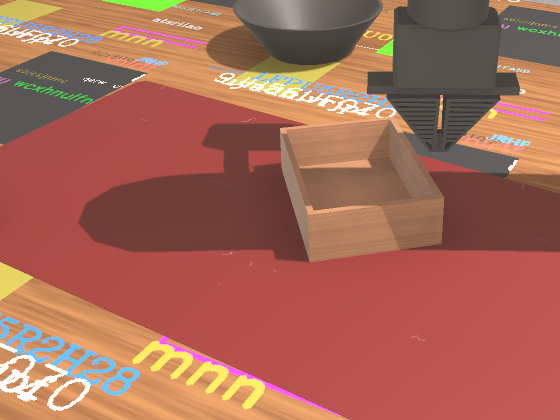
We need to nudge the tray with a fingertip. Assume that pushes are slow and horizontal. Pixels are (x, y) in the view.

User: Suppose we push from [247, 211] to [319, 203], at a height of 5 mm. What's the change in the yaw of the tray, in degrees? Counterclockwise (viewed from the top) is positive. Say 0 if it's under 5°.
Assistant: 0
